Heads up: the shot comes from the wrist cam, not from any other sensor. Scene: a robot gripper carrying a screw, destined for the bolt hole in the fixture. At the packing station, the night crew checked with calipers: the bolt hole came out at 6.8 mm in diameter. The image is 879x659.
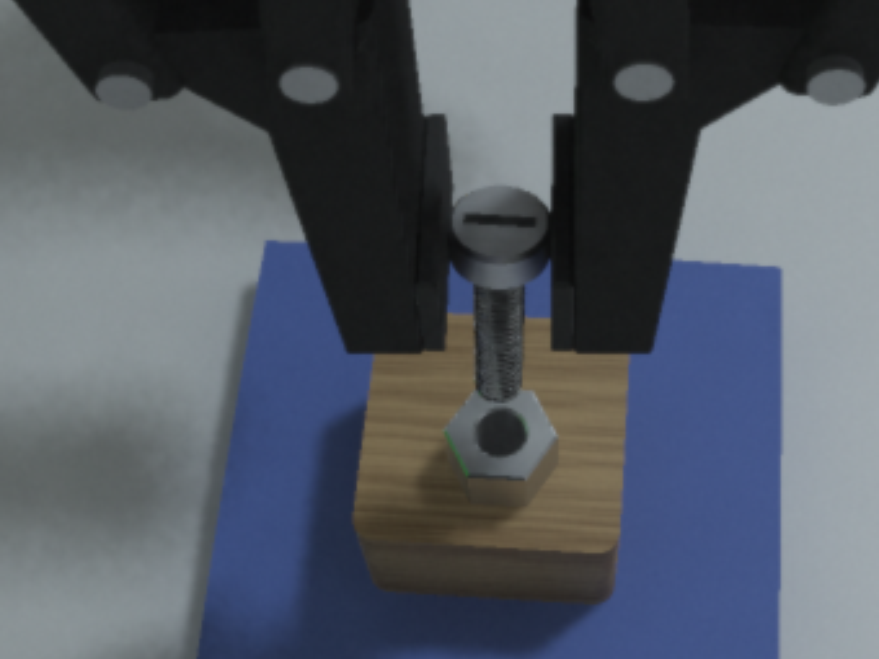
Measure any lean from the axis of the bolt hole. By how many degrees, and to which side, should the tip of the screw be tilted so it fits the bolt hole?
2.7° to the right
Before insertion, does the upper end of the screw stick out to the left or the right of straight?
right
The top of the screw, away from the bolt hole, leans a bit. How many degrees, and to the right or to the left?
2.7° to the right
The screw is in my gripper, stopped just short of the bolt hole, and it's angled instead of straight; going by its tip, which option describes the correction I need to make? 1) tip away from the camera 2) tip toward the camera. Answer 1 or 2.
1
